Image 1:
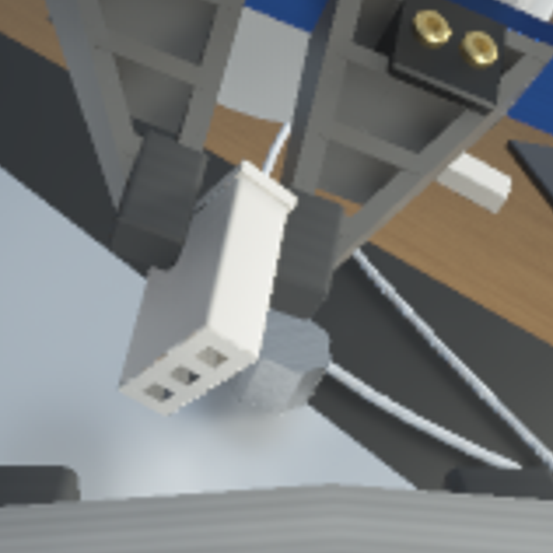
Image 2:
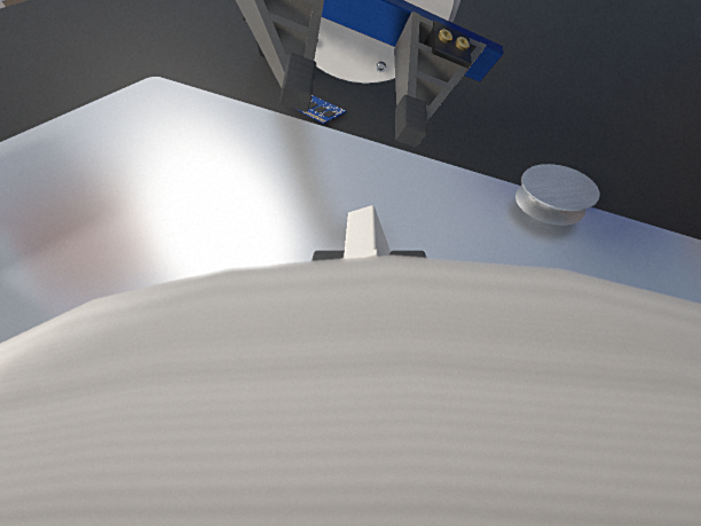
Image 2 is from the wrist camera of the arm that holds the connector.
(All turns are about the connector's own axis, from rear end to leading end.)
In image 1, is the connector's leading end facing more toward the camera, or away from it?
toward
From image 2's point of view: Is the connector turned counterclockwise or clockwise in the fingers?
counterclockwise
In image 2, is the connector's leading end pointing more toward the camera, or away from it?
away
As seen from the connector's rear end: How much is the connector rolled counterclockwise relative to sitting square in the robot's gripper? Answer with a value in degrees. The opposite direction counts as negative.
19
